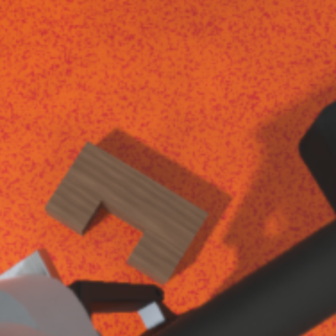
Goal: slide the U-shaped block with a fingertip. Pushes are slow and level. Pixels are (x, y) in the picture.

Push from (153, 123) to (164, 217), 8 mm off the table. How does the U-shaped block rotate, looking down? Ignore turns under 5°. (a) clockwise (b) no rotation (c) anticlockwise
a
